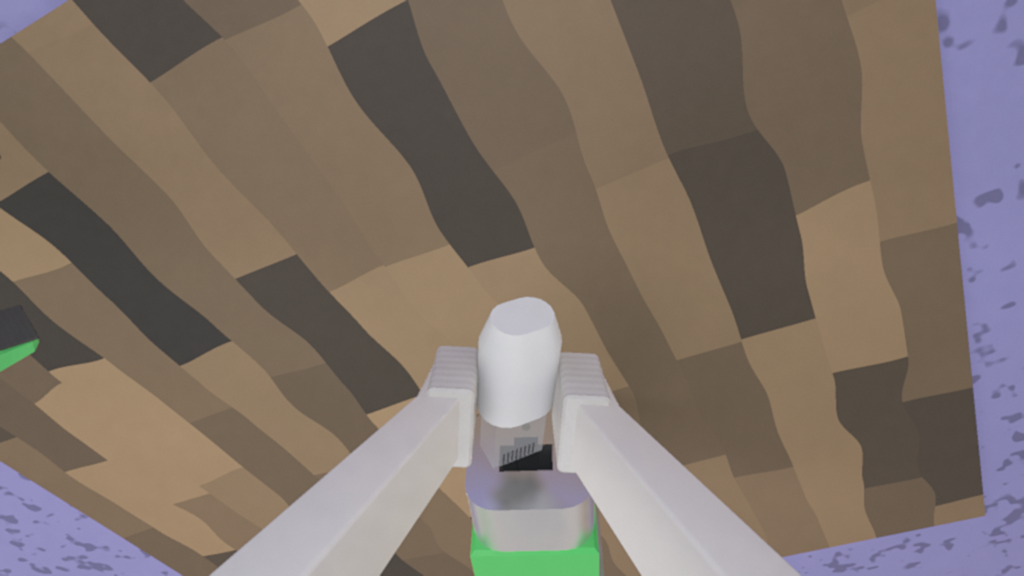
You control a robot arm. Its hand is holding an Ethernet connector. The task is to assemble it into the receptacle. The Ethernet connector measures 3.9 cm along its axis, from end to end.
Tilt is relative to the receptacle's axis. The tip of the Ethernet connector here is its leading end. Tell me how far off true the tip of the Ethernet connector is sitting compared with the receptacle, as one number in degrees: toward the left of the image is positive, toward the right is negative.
8°
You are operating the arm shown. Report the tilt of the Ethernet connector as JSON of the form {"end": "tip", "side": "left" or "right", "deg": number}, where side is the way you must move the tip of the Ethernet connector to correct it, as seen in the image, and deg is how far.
{"end": "tip", "side": "right", "deg": 8}
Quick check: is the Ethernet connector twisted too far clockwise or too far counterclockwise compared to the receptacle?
counterclockwise
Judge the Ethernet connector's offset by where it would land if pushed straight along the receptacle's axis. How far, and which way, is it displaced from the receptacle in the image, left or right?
3 mm left
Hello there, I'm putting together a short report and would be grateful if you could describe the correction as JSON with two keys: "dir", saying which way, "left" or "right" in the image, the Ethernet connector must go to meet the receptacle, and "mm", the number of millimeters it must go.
{"dir": "right", "mm": 3}
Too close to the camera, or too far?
Too close.
